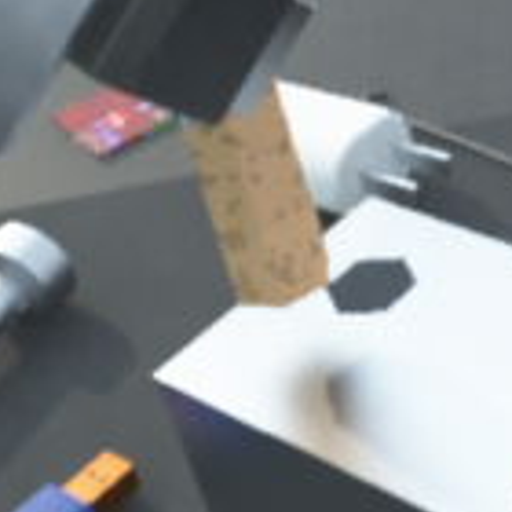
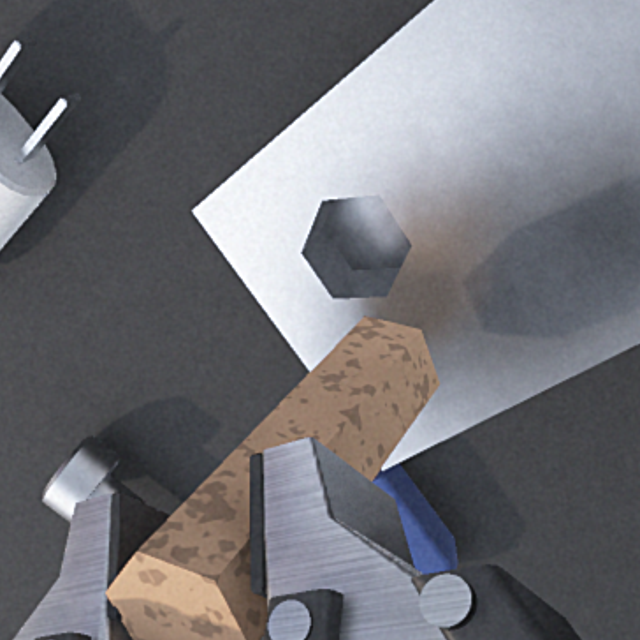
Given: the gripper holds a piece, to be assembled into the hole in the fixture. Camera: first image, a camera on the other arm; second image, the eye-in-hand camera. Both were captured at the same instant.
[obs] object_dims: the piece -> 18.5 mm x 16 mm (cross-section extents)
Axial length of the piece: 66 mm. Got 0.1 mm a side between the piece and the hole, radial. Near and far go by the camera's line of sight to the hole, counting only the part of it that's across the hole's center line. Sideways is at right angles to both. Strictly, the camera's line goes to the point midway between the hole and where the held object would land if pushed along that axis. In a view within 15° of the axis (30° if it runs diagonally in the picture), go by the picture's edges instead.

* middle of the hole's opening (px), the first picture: (371, 285)
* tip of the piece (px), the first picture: (285, 282)
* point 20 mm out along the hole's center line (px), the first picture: (347, 201)
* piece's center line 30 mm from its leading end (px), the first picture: (240, 134)
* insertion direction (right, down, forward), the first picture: [0.14, 0.84, 0.52]
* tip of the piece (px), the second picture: (384, 369)
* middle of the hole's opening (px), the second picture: (355, 249)
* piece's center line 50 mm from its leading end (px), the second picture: (243, 540)
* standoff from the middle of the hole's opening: 12.8 mm
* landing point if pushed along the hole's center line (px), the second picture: (400, 336)
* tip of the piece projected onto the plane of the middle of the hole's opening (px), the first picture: (303, 335)

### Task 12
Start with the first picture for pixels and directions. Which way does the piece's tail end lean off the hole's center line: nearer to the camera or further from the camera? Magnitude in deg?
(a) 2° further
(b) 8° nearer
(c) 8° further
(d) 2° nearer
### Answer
c

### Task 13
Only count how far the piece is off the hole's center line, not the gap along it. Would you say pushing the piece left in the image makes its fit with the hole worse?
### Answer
Yes

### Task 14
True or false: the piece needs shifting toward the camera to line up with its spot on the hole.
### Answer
False

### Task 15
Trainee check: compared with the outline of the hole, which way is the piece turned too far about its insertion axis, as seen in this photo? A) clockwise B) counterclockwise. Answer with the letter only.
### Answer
A

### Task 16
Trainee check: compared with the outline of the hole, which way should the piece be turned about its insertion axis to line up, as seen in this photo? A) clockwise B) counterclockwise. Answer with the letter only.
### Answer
B

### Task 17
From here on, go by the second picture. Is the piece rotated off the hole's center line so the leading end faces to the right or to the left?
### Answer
right

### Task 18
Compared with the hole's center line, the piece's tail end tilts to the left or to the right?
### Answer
left

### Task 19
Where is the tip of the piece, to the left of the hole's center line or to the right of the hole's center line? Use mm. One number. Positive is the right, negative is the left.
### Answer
14.1

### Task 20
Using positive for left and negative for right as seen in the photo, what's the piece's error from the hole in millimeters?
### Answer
-14.1 mm
